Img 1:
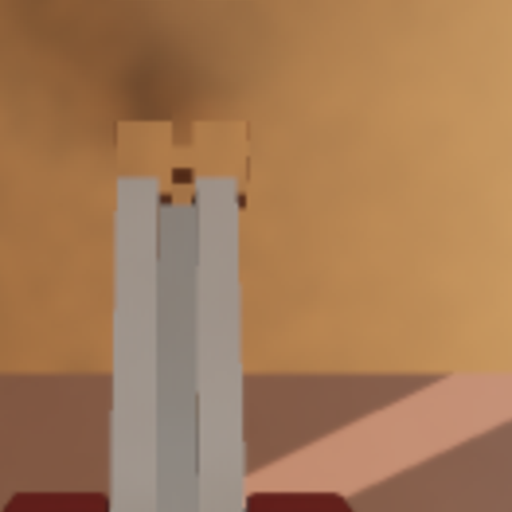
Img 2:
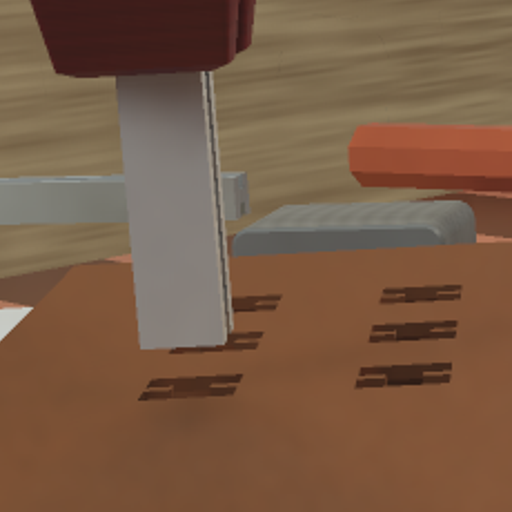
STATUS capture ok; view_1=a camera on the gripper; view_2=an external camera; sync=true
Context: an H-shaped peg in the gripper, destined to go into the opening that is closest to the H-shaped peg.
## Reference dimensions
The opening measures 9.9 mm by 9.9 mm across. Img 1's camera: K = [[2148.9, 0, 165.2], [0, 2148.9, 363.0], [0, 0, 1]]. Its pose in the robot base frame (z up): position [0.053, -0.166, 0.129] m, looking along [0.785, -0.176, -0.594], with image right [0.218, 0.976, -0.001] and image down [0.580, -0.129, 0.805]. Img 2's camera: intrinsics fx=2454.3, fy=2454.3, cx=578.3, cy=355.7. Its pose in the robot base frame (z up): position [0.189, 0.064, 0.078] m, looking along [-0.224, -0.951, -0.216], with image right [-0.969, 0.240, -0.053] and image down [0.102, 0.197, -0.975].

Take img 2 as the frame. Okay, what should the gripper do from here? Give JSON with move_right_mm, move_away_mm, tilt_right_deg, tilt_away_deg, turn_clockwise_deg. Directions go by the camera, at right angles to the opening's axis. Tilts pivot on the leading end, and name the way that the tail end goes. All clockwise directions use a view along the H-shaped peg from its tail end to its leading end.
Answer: {"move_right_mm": -0.1, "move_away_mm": -0.4, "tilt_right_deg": 0, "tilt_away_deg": 0, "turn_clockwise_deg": 0}
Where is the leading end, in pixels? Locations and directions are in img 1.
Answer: (176, 217)
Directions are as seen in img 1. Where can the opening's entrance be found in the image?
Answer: (182, 165)
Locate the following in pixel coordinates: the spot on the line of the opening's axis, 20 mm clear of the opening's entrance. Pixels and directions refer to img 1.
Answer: (183, 380)
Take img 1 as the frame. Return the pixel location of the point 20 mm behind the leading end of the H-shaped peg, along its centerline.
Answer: (177, 440)
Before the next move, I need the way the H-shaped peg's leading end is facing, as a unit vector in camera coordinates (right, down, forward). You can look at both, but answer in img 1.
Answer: [0.00, -0.80, 0.60]
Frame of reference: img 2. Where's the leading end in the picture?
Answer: (187, 338)
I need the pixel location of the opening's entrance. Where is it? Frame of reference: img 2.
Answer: (191, 387)
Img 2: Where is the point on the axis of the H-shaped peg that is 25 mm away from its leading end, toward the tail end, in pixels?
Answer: (166, 100)
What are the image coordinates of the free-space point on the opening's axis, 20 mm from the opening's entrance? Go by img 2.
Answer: (174, 199)
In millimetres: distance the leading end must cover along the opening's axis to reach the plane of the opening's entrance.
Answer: 5.1 mm
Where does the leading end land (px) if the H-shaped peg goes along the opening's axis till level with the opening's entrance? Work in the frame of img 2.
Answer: (192, 386)
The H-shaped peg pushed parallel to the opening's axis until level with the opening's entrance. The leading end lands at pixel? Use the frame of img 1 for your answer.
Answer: (176, 165)
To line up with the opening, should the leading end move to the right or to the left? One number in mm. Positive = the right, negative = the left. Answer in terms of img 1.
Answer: 0.4
